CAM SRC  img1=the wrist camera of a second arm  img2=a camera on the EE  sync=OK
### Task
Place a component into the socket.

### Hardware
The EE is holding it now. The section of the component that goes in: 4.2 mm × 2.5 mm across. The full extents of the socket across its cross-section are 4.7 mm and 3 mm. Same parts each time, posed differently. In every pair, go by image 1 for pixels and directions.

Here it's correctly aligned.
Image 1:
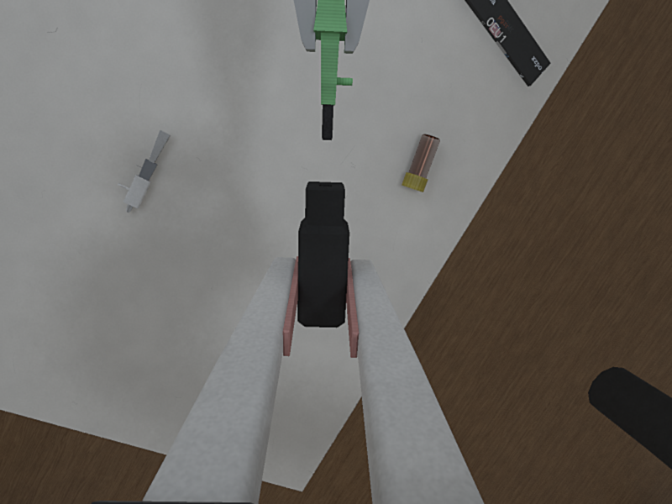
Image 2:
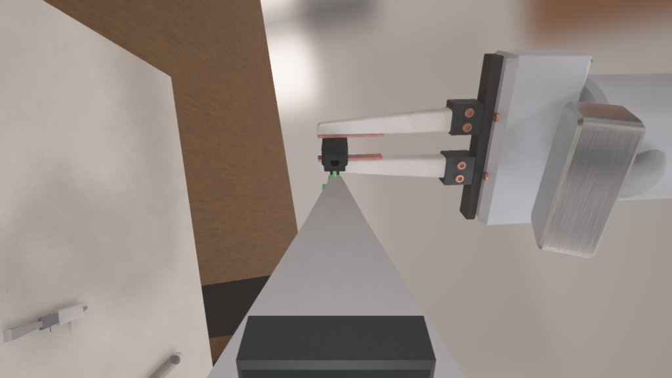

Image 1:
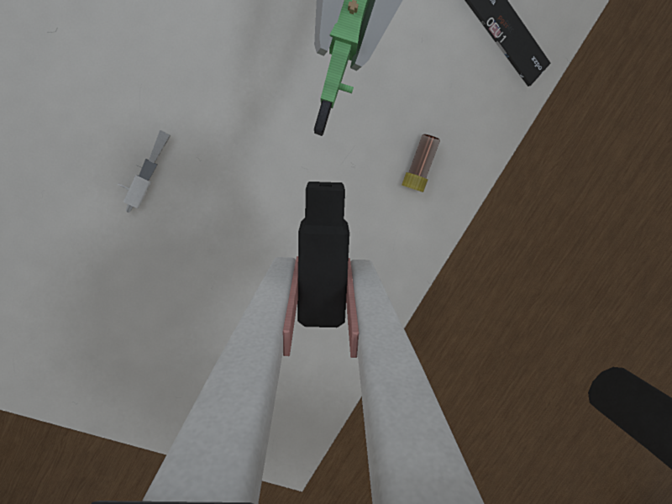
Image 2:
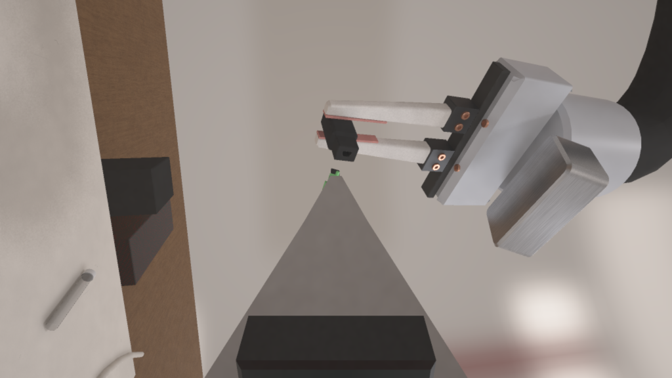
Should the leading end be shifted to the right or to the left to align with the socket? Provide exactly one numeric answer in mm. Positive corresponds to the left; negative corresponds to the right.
-2.2
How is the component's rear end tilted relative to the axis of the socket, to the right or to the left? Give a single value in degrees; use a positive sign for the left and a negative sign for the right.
-14.8
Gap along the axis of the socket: 11.4 mm

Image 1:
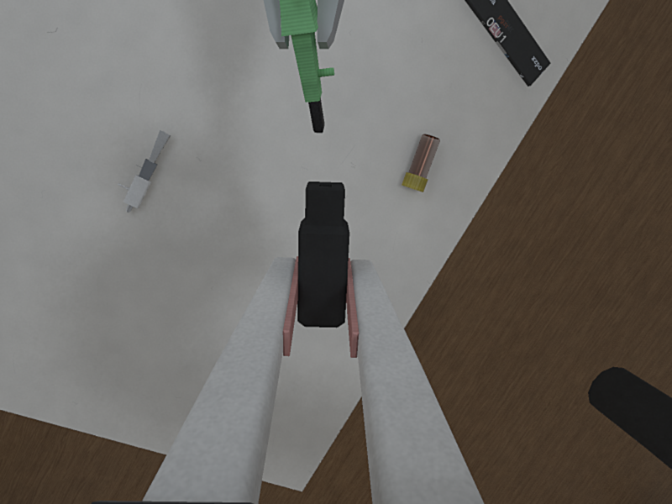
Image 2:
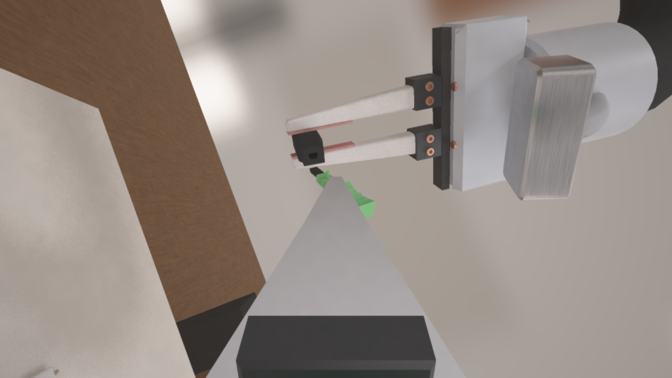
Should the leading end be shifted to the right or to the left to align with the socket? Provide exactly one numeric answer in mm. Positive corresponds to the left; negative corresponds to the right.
-1.8
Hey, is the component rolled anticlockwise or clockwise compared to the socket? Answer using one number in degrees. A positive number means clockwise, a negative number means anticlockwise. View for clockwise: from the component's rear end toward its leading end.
6.5
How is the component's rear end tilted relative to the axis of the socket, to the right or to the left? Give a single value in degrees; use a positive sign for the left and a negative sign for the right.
10.3
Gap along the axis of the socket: 12.3 mm

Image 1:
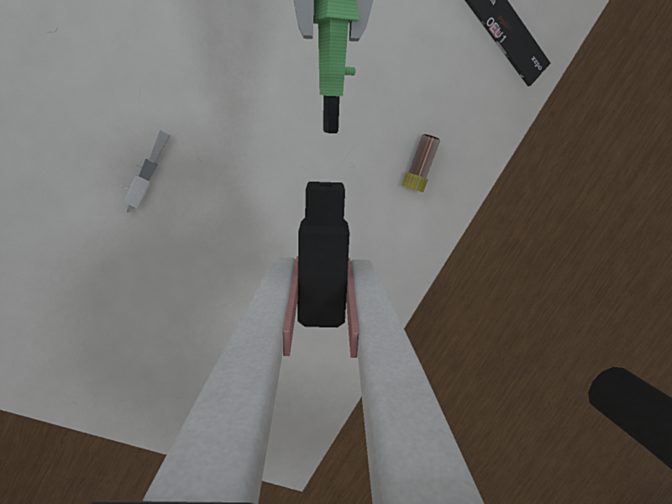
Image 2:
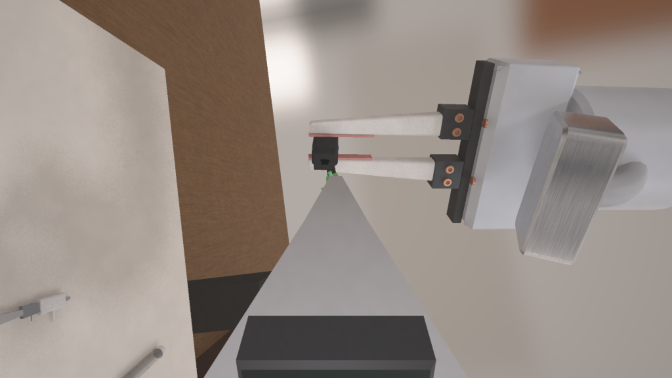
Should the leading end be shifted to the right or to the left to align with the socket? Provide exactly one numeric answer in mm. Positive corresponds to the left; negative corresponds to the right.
0.6
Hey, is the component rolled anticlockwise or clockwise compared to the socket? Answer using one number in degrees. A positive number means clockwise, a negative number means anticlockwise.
-22.4
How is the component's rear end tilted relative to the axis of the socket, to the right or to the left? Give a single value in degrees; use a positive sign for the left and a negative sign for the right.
0.4
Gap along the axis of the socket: 12.0 mm
